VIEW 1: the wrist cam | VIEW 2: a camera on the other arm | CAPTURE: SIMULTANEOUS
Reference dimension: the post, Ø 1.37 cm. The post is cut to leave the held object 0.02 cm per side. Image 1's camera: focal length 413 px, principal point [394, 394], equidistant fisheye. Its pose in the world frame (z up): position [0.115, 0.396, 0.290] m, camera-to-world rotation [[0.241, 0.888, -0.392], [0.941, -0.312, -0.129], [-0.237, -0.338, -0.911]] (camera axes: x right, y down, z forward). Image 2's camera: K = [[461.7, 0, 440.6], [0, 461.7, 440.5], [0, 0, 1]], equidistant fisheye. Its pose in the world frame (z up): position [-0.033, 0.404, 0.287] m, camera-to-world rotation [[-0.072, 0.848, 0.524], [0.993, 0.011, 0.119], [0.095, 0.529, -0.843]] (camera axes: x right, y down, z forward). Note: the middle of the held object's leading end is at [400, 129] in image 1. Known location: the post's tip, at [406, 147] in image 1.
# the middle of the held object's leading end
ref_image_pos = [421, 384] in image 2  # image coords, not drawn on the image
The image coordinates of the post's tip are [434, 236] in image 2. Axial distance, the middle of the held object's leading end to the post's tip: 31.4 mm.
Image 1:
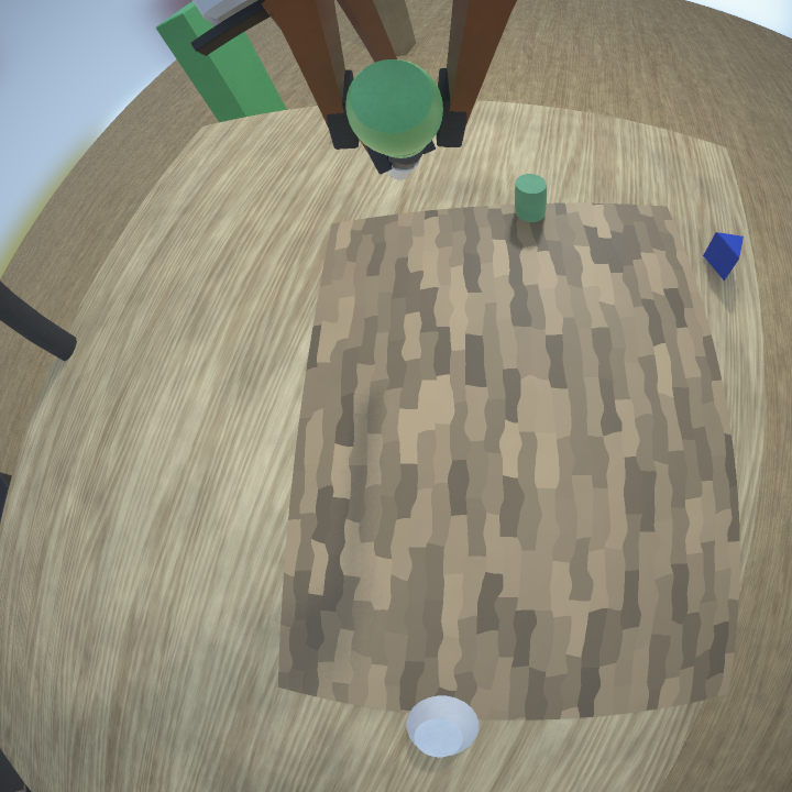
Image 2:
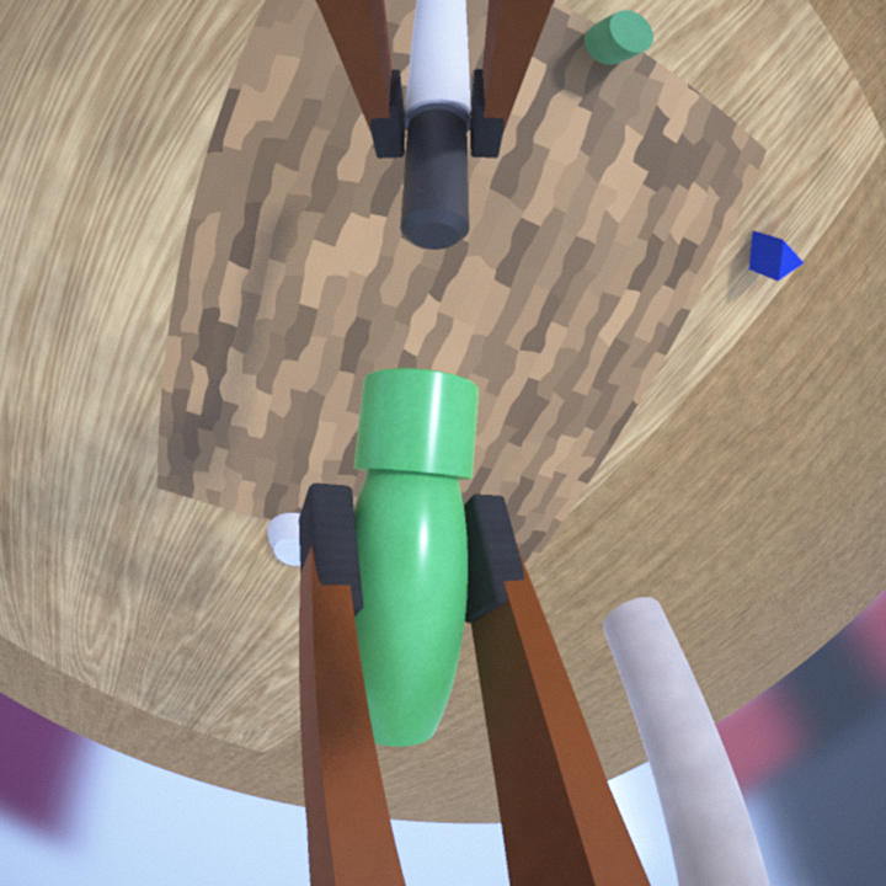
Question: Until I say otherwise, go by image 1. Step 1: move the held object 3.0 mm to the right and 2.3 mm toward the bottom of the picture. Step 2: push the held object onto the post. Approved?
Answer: Not yet. Tilt the held object's tail end 2.9° to the right and 3.2° toward the top of the picture, pivoting on its leading end. Then make that move, and slide it straight on.
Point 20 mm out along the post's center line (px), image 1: [408, 140]
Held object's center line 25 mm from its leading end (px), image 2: [407, 536]
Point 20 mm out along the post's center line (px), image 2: [432, 328]
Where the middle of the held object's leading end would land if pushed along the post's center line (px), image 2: [425, 227]
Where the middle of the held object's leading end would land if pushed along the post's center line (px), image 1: [398, 142]
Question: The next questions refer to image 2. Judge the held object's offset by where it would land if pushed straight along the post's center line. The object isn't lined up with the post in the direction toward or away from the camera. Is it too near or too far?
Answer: Too near
